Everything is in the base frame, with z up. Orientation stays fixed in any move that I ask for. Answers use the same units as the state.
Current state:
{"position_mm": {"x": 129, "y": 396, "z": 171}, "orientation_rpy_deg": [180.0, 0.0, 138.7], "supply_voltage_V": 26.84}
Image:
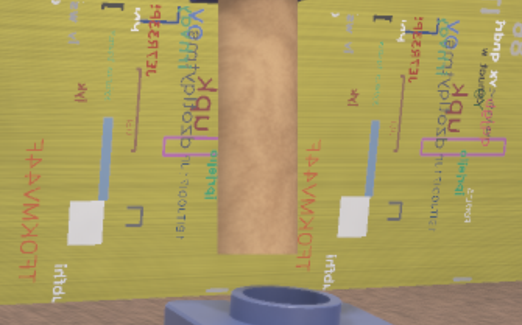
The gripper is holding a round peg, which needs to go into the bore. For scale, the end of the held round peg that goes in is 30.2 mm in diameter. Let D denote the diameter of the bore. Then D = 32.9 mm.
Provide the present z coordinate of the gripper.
171 mm

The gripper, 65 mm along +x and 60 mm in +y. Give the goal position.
{"x": 194, "y": 456, "z": 171}
